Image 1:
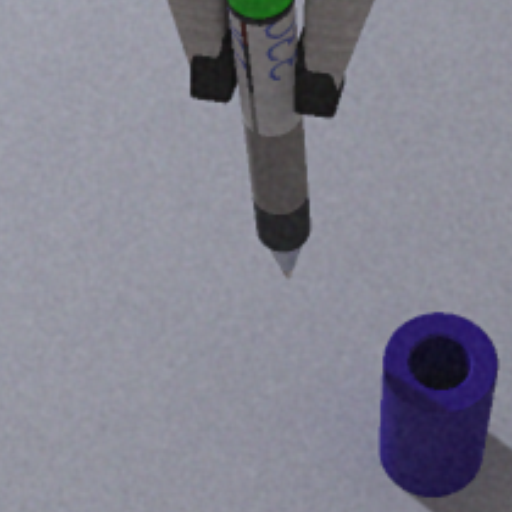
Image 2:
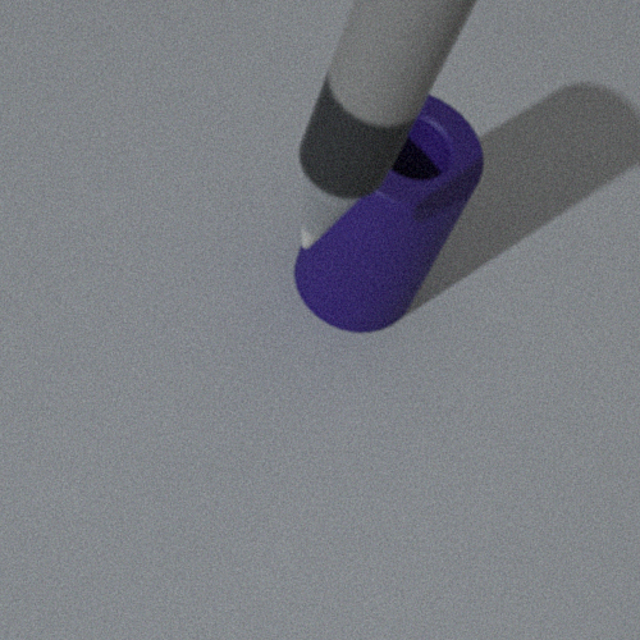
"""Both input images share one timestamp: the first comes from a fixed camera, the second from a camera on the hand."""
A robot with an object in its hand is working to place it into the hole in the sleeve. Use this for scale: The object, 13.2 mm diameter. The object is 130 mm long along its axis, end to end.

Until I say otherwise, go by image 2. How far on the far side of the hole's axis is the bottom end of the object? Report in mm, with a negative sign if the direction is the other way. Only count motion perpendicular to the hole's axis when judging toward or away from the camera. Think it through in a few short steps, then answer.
Image 2: bottom at [305, 244], hole at [414, 145]
Image 1: bottom at [288, 276], hole at [440, 362]
Let g be the gap along the axis, d the offset away from image 2's camera, and s the offset to the right in image 2
s ≈ -11.3 mm
In image 2 it looks -22.2 mm out along the axis: 0.65 g + 0.76 d + 0.03 s = -22.2
In image 1 it looks -40.6 mm across the axis (right is positive): 1.0 d - 0.02 s = -40.6
Solving: g = 14.1 mm, d = -40.8 mm
Answer: -40.8

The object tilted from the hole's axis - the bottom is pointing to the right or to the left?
left
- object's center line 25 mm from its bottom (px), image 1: [283, 228]
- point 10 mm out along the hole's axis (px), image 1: [442, 343]
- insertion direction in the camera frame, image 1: [0.03, 0.49, 0.87]
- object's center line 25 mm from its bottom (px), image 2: [343, 160]
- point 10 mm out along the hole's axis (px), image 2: [428, 114]
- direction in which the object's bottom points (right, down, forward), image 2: [-0.36, 0.43, 0.83]
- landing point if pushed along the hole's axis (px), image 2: [291, 286]
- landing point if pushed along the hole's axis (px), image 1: [289, 303]
